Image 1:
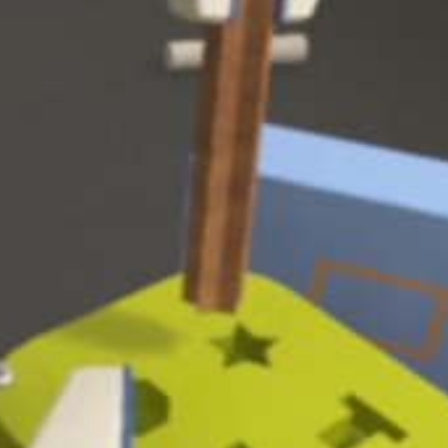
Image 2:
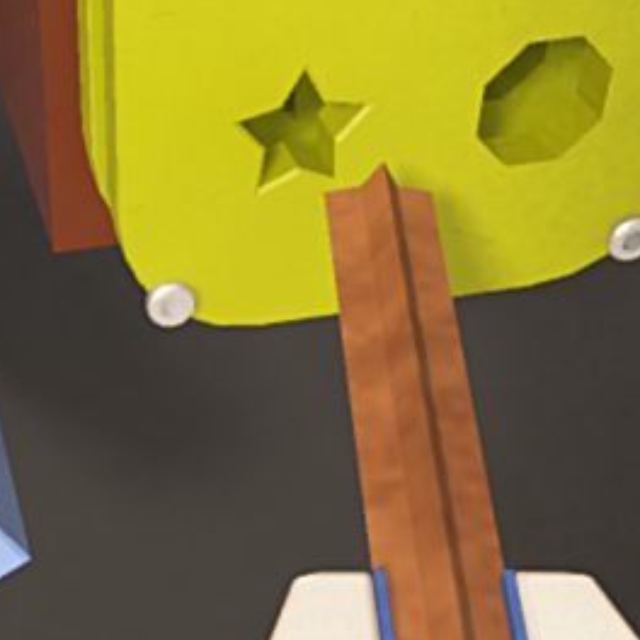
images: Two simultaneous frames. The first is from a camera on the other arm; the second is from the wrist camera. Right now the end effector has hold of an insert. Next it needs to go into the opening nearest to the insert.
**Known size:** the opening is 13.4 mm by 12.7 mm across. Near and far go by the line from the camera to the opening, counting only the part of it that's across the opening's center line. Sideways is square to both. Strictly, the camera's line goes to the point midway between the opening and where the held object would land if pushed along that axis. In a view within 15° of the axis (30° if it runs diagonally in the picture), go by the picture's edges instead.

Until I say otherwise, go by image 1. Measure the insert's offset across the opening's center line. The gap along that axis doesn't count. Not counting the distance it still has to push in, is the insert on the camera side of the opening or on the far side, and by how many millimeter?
On the camera side, 1.5 mm.
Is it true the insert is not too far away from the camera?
Yes
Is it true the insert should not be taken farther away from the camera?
No
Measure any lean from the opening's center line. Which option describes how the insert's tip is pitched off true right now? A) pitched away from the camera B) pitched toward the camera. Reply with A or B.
B
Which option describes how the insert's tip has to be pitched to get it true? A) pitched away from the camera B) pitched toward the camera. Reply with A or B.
A
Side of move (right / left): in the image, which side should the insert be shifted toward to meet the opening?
Right
